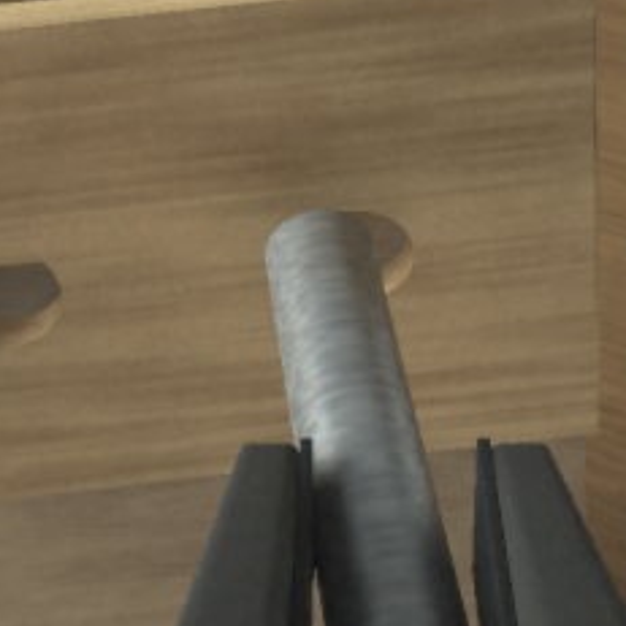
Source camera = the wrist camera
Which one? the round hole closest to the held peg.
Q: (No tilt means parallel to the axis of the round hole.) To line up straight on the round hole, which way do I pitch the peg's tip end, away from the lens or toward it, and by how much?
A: Away from the lens, 5°

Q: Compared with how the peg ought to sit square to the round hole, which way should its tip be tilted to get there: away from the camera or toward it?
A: Away from the camera

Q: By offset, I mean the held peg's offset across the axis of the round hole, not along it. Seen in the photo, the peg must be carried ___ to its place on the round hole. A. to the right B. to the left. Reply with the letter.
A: A

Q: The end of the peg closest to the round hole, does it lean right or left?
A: It leans left.

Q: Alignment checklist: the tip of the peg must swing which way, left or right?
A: right

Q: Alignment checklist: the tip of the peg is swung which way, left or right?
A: left

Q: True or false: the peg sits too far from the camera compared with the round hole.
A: False

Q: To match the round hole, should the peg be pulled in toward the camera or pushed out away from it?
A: Pushed out

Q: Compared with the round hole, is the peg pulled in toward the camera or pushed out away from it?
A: Pulled in
